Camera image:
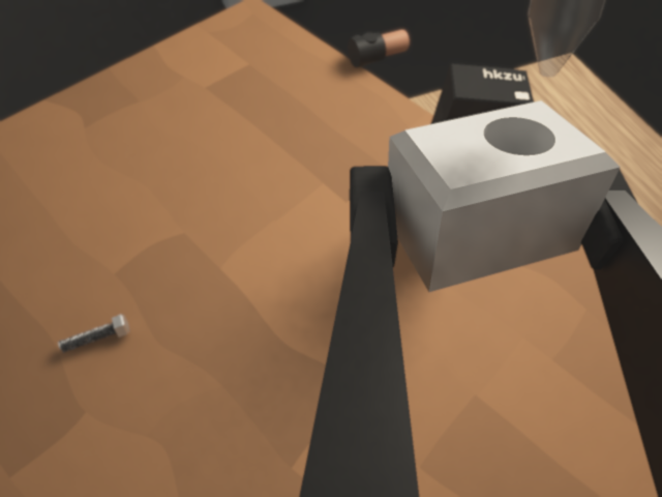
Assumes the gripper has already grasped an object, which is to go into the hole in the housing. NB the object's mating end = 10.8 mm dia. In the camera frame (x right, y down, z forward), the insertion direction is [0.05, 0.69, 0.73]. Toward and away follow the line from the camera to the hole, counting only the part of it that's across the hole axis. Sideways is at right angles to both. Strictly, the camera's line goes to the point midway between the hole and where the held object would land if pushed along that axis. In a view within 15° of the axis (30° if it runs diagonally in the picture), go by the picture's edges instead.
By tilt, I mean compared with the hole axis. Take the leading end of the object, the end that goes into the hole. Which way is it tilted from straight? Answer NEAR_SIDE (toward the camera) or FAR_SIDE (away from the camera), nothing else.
NEAR_SIDE
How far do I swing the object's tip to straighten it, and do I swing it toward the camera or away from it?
2°, away from the camera
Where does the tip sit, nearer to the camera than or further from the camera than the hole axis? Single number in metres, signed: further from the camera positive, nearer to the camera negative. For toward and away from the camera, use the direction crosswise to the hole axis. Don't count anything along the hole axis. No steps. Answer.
0.0024
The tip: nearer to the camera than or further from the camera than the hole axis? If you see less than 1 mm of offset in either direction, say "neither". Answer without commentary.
Further
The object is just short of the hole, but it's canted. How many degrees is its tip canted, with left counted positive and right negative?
-2°
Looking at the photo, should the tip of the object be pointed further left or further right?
It should be pointed further left.
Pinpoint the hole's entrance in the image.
(518, 135)
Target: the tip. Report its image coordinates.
(548, 73)
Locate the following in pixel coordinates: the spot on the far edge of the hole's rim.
(524, 118)
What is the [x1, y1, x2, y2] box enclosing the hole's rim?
[483, 117, 555, 155]
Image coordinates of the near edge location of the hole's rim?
(513, 154)
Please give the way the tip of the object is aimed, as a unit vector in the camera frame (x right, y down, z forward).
[0.07, 0.72, 0.69]
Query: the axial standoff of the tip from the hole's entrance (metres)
0.0114 m
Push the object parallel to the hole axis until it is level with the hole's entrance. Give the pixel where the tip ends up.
(530, 130)
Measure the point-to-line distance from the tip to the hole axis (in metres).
0.0030 m
